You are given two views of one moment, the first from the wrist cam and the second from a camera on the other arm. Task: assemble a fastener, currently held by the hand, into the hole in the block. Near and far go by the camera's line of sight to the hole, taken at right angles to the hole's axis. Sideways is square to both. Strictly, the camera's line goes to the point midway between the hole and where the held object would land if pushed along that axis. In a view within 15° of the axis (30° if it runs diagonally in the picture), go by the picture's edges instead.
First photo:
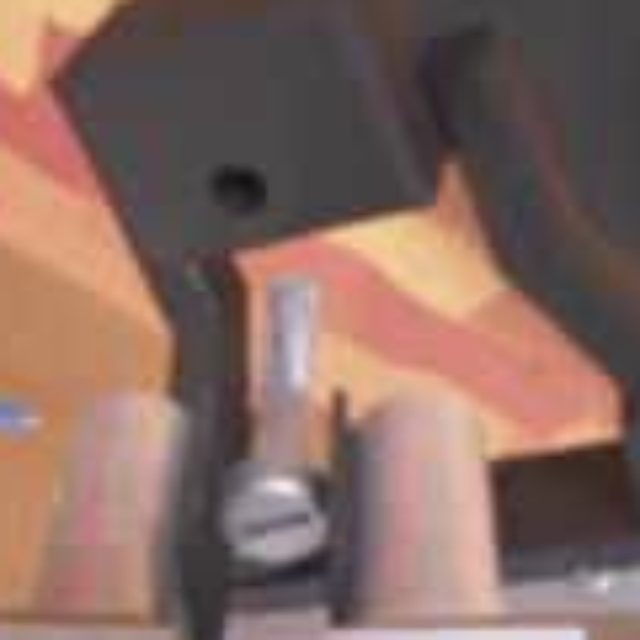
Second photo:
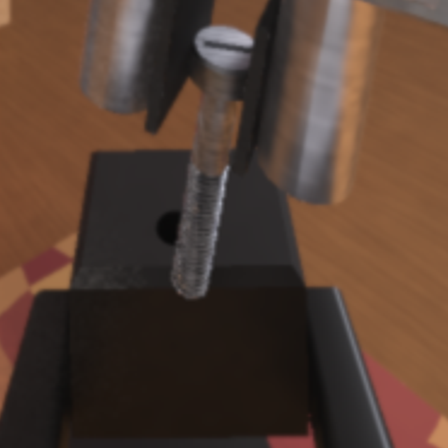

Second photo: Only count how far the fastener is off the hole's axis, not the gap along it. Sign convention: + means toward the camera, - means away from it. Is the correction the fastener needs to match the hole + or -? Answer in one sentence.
The correction is -.

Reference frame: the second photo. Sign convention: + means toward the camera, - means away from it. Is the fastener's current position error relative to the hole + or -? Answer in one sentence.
The error is +.

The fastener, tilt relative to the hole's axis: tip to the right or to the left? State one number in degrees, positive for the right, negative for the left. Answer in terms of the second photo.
-10

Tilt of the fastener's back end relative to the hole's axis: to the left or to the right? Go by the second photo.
right

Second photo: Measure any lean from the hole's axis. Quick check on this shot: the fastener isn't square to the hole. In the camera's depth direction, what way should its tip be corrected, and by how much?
Toward the camera, 3°

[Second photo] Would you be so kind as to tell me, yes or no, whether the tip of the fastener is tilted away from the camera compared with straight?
Yes
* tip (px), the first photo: (292, 292)
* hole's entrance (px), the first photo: (238, 192)
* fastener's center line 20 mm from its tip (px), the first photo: (282, 419)
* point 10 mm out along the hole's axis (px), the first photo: (211, 246)
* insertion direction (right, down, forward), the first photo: [0.18, -0.65, 0.74]
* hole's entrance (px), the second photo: (175, 227)
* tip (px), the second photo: (189, 280)
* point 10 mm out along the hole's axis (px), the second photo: (174, 163)
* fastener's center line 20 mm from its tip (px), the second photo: (212, 143)
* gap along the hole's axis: 2.9 mm
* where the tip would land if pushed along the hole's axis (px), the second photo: (190, 301)
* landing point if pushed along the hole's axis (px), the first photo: (298, 276)
